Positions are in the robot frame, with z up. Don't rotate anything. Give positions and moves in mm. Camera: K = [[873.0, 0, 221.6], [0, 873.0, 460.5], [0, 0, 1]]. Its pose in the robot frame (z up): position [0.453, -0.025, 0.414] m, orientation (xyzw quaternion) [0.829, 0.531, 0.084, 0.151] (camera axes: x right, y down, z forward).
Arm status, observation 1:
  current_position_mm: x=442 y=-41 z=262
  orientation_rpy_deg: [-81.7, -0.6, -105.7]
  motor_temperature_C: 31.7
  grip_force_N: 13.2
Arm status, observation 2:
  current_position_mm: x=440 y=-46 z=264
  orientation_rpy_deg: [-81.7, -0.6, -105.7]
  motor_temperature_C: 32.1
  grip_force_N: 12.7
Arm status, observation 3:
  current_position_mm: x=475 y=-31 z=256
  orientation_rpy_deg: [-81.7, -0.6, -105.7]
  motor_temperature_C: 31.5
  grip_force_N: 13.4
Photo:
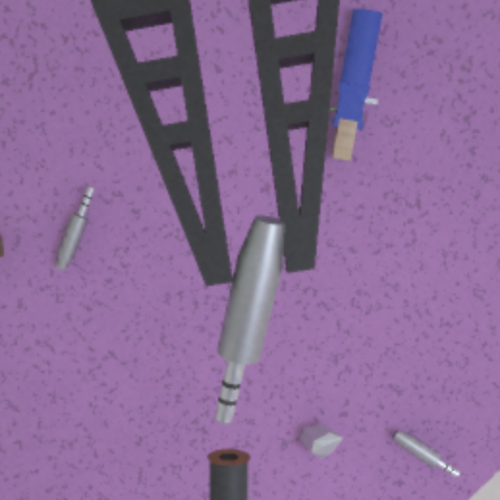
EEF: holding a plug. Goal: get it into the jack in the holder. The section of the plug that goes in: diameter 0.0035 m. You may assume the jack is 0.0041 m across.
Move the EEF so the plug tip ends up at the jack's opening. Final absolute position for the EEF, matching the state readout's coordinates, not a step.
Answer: x=482 y=-33 z=256
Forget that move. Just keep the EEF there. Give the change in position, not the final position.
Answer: x=0 y=0 z=0
